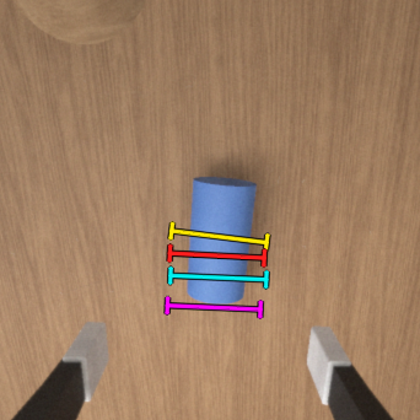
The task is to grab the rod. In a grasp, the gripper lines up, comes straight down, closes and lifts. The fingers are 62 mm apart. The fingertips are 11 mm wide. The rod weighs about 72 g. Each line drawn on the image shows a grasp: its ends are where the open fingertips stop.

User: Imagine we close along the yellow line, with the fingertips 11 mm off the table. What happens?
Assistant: It's held firmly, and lifts cleanly.
